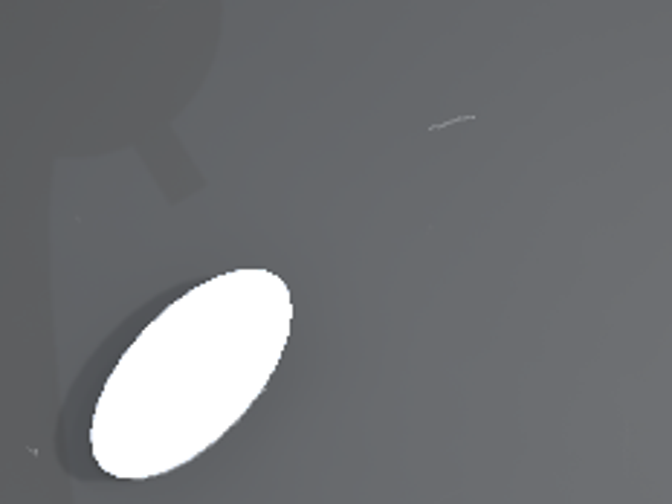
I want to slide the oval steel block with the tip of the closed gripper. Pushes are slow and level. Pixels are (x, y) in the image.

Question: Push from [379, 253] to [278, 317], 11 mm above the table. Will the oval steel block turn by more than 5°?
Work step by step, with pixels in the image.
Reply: In the image, it goes mostly left.
The center of mass is at [192, 375].
The push's line passes through the center of mass.
Pushing left, through the center of mass, slides it with almost no turn.
Answer: No.
